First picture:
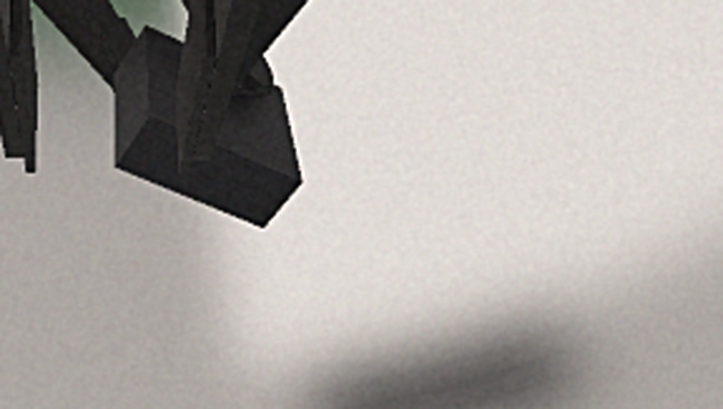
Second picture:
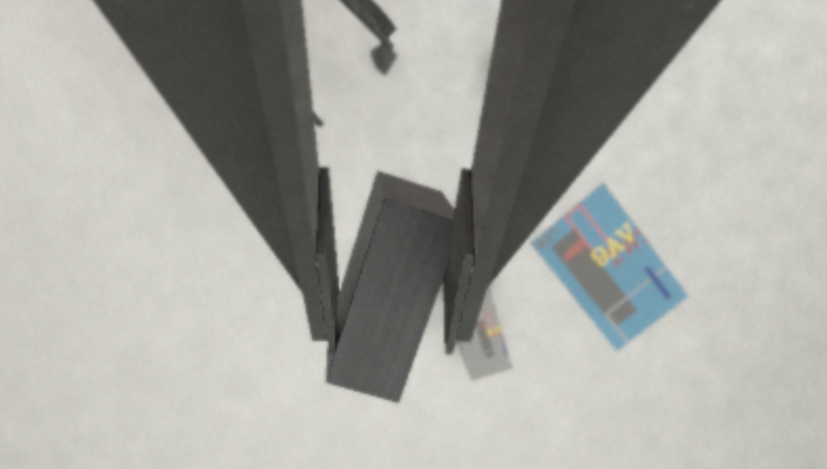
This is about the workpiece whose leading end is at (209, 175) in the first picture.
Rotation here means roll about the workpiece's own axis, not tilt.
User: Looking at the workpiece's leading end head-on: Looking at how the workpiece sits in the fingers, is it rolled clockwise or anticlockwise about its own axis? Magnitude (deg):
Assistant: 17.3 degrees anticlockwise
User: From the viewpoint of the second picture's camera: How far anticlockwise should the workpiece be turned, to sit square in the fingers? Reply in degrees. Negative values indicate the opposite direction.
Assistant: 17.3
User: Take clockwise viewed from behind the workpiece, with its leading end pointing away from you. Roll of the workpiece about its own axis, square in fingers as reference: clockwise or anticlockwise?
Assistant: Clockwise
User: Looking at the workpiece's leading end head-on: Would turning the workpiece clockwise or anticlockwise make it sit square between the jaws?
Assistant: Clockwise
